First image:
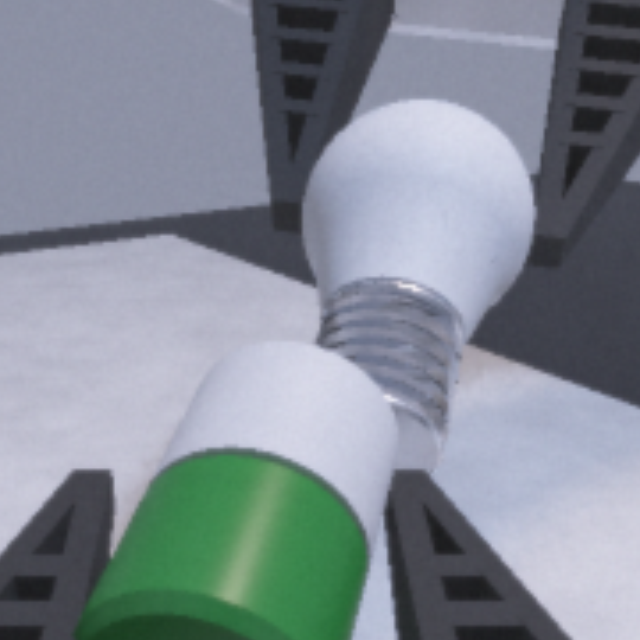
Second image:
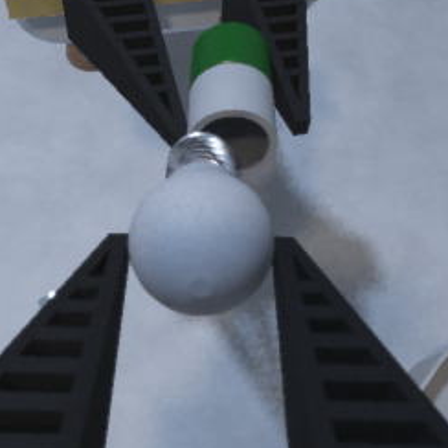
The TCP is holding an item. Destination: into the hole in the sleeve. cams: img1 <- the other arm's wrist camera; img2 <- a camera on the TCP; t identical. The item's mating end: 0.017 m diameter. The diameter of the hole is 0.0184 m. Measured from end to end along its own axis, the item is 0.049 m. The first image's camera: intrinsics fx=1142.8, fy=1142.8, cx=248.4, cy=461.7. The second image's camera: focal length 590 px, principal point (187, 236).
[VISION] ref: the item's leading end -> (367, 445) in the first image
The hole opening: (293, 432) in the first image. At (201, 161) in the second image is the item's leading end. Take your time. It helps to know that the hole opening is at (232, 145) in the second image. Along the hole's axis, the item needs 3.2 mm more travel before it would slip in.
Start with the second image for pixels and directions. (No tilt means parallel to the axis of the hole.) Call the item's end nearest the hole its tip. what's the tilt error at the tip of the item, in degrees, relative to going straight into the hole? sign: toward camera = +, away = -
-18°
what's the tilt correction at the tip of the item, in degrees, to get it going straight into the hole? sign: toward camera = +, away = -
+18°
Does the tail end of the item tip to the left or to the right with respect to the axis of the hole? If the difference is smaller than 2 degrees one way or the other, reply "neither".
neither
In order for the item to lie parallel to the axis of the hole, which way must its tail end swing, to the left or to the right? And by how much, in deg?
1 degree left
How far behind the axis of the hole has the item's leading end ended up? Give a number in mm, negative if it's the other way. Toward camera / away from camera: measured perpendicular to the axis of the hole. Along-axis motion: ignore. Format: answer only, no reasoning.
2.4
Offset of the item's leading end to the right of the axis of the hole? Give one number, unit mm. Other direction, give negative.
-7.6
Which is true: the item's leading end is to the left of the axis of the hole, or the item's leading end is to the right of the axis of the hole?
Left
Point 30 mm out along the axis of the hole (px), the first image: (345, 294)
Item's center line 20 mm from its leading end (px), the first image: (396, 309)
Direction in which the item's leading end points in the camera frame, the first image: [-0.23, 0.81, -0.54]
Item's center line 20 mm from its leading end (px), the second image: (201, 203)
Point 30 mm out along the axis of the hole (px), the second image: (234, 241)
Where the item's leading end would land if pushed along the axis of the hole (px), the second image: (201, 152)
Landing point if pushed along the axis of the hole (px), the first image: (361, 463)
